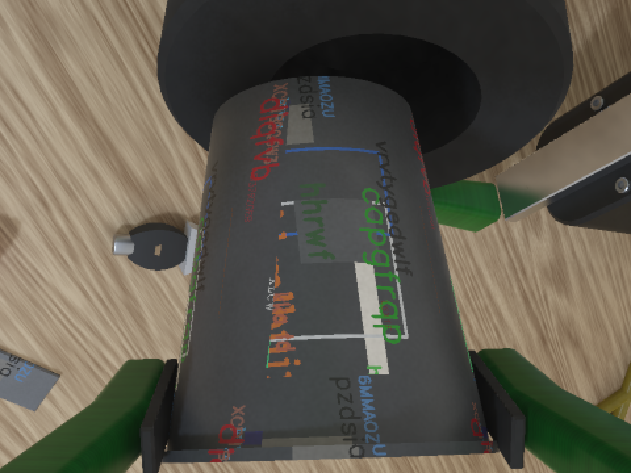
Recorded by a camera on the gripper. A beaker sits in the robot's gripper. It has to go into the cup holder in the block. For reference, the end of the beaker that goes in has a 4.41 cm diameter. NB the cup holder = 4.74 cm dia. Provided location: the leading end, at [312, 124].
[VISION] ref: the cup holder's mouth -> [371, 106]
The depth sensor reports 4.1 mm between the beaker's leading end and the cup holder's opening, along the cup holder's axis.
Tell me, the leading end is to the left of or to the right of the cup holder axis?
left
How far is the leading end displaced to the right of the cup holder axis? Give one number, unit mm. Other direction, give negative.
-13
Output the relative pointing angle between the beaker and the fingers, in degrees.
61.7 deg
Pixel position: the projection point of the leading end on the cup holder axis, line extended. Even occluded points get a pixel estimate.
[371, 121]
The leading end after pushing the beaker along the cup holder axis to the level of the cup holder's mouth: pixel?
[312, 109]
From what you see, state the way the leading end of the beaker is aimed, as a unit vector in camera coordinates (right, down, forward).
[-0.03, -0.95, 0.32]
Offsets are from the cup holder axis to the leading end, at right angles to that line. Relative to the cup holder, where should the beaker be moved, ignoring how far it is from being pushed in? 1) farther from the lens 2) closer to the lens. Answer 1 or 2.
2
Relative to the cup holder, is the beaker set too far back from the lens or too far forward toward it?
Too far back from the lens, 2 mm.
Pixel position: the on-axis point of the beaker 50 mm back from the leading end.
[322, 350]
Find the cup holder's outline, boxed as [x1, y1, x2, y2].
[266, 34, 481, 162]
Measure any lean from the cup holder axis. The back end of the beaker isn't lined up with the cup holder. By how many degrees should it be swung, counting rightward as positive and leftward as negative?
-4.4°
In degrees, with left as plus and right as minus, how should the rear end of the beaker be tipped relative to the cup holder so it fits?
+4.4°
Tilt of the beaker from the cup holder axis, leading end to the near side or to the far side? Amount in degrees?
near side, 9.5 deg
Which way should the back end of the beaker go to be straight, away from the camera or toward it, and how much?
Toward the camera, 9.5 degrees.
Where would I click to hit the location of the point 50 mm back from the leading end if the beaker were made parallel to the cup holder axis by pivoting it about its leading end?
[301, 341]
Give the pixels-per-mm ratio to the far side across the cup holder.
2.7
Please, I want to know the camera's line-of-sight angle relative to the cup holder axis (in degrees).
53.9 deg
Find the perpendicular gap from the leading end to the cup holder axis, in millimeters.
13 mm
